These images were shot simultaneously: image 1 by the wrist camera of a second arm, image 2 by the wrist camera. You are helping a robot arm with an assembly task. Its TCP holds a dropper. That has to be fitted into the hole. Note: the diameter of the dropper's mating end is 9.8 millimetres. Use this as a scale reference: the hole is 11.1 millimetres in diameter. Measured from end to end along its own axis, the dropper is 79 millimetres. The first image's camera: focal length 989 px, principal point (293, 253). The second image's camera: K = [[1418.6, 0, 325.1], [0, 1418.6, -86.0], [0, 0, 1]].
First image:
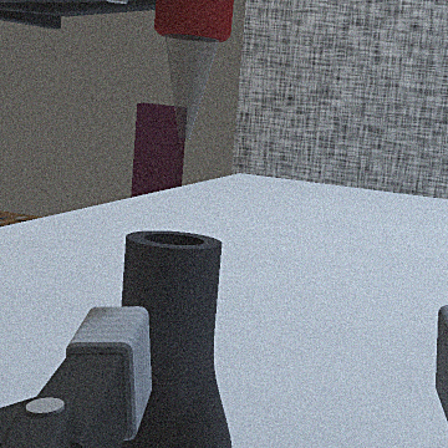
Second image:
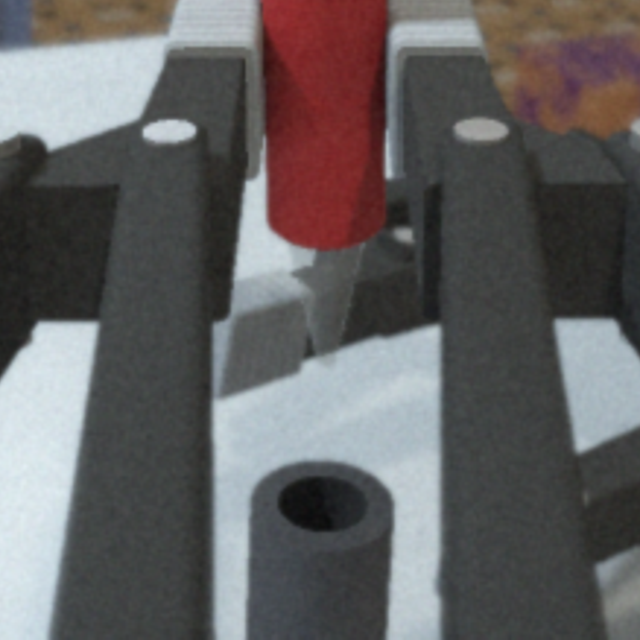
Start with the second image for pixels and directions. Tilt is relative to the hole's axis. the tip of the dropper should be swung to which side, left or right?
left

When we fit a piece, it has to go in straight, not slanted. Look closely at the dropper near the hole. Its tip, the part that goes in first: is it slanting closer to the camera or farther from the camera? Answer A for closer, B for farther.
B
